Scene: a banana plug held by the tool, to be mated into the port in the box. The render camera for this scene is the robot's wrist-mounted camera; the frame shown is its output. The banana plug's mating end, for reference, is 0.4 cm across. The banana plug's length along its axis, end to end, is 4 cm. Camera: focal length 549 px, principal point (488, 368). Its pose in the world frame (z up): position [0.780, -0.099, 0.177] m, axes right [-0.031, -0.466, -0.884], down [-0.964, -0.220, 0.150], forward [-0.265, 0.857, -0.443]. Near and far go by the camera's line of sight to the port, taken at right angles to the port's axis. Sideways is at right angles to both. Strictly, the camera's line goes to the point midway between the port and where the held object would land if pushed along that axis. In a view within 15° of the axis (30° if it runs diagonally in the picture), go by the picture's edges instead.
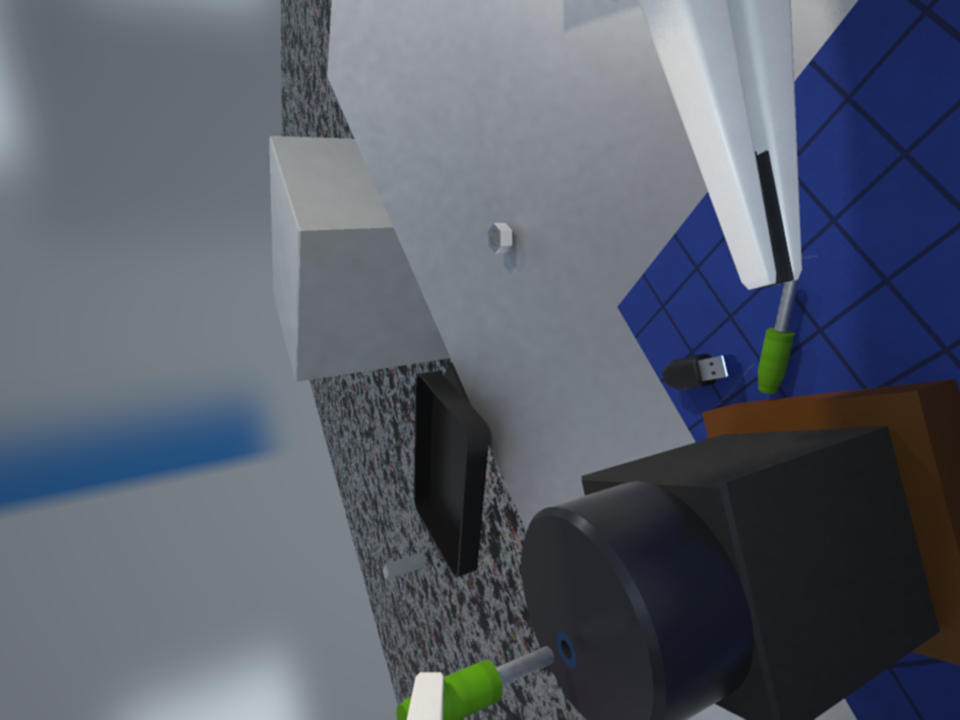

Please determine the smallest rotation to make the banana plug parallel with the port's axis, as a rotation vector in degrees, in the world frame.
[-8, -9, 0]
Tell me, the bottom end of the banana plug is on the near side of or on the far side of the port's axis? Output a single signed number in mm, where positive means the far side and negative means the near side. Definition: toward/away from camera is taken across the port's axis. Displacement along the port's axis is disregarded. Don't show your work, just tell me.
0.4
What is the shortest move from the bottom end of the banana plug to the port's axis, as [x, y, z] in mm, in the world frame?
[0.0, -0.6, 0.0]
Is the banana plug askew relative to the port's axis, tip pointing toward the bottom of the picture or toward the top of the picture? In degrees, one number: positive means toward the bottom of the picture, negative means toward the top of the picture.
0
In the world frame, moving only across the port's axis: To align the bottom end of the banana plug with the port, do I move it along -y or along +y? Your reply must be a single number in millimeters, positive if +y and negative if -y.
-0.6
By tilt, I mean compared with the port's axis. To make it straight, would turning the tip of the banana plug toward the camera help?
Yes
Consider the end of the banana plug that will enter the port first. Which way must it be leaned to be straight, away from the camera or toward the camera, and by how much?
Toward the camera, 12°
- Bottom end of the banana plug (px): (550, 654)
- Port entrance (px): (566, 649)
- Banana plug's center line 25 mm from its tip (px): (464, 692)
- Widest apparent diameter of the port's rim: 21 px
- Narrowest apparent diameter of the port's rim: 8 px
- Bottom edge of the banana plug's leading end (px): (552, 660)
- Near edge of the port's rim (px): (570, 647)
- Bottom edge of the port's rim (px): (570, 659)
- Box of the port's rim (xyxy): [561, 639, 571, 659]
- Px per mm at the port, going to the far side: 1.8
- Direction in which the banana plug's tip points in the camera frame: [0.81, -0.02, 0.59]
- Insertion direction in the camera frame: [0.88, -0.15, 0.44]
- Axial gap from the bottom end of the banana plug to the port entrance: 4.3 mm
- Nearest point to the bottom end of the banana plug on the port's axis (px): (551, 656)
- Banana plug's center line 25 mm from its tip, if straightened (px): (456, 696)
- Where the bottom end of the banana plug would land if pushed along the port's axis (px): (564, 647)
